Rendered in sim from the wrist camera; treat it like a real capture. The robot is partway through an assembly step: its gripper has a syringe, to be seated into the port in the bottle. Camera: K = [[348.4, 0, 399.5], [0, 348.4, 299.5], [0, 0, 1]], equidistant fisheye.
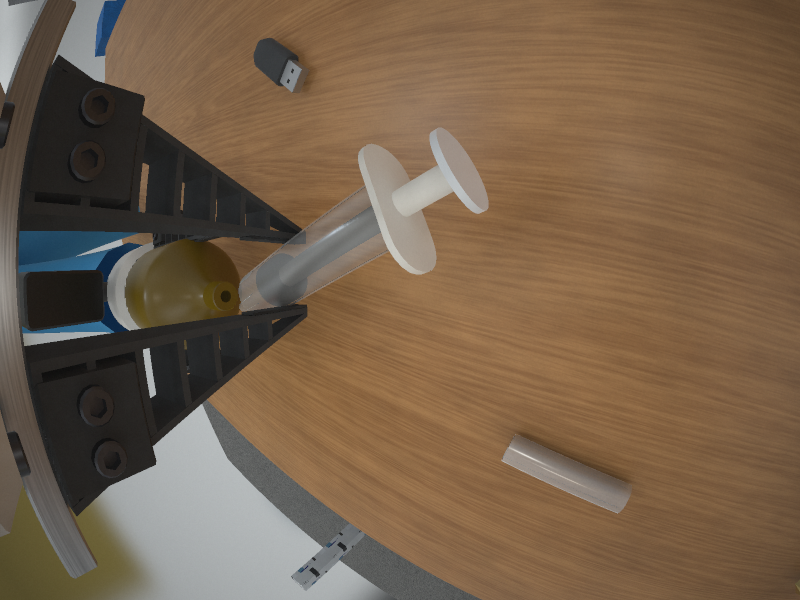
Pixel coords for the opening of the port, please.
[225, 296]
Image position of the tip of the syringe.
[242, 307]
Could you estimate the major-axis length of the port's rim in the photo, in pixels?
12
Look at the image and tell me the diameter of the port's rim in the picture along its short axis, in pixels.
10
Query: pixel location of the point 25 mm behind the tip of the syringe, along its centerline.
[284, 278]
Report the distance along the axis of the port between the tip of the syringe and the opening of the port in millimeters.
19.0 mm
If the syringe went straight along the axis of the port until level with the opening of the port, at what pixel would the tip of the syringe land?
[218, 304]
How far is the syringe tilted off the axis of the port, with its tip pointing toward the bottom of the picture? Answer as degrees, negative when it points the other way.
21
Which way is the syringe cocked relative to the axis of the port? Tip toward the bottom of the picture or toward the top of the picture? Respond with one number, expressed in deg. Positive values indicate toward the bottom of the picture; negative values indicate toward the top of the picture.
21
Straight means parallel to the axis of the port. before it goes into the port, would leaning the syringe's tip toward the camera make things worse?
no
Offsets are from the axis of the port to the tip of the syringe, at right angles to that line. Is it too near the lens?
Yes
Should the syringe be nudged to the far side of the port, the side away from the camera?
Yes
